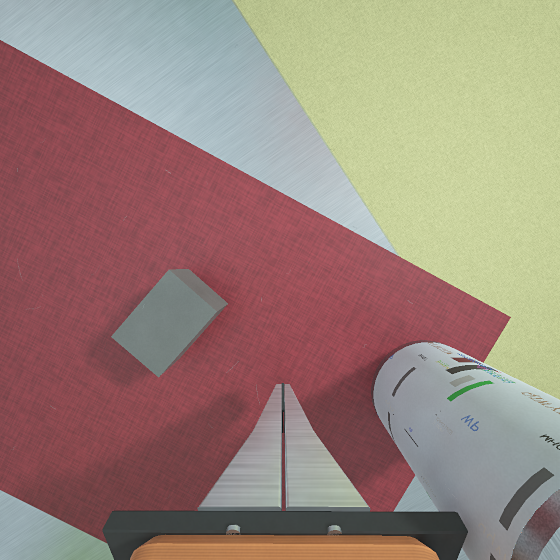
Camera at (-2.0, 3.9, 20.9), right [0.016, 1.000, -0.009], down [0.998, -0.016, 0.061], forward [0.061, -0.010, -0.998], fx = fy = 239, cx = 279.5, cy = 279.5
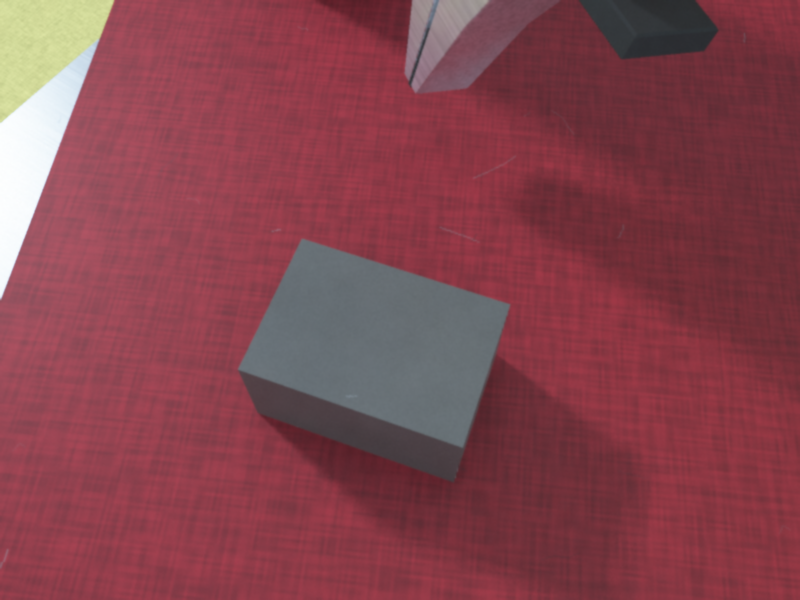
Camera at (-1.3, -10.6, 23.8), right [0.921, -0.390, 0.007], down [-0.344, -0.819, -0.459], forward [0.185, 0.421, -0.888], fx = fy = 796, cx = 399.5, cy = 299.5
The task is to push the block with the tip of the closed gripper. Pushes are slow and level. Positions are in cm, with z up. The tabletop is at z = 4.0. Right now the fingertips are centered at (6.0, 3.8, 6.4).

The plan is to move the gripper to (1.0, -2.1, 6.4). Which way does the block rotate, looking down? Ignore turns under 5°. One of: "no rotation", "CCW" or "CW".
CCW
